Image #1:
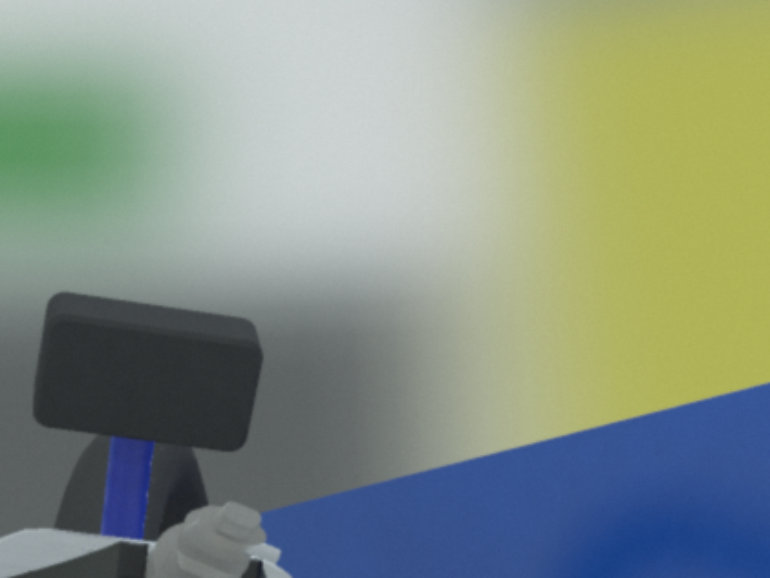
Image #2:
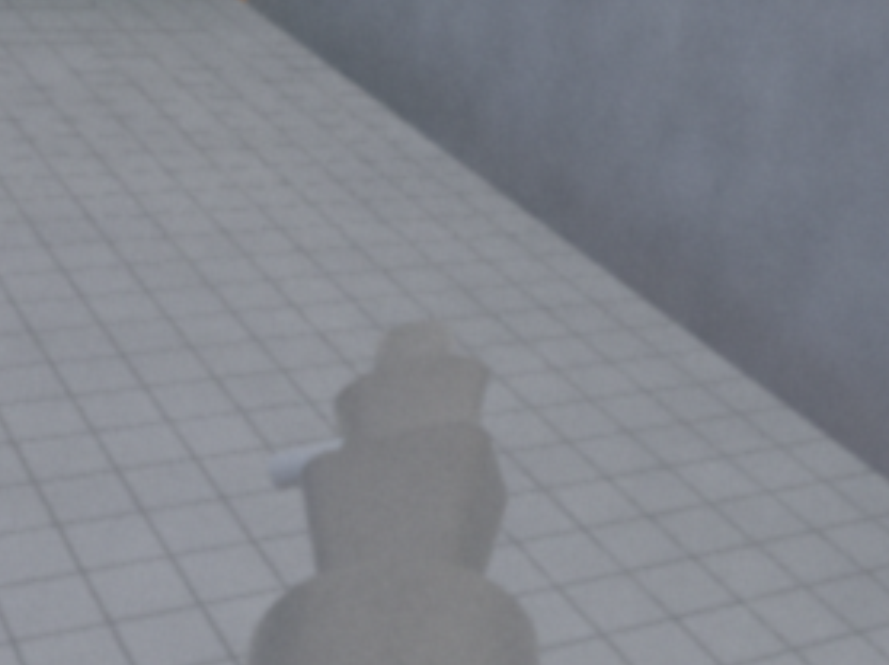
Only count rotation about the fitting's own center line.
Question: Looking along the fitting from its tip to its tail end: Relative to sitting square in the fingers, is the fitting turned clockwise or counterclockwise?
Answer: clockwise
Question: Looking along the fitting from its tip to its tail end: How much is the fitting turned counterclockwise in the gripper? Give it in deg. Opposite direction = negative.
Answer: -15
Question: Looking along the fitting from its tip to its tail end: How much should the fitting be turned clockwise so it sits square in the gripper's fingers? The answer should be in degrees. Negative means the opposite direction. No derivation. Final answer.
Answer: -15
